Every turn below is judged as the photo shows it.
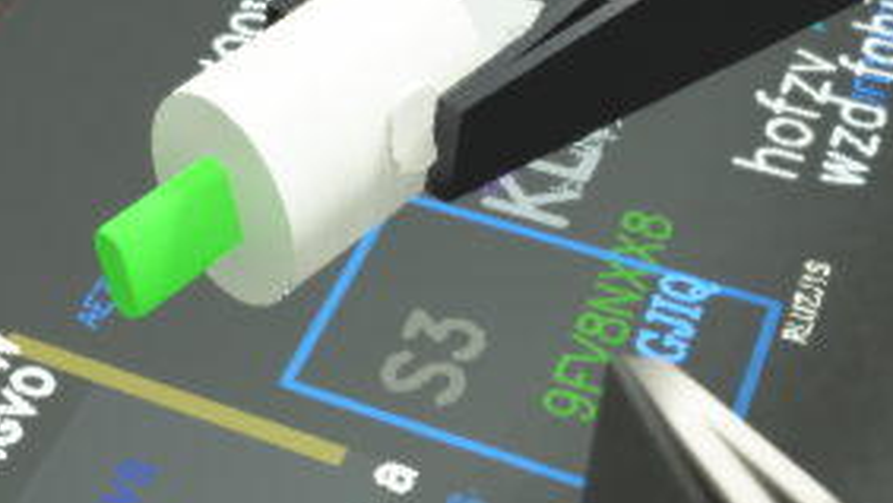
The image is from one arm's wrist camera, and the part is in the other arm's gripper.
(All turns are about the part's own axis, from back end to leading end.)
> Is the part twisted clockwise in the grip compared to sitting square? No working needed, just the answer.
No
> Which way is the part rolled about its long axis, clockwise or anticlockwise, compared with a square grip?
Anticlockwise
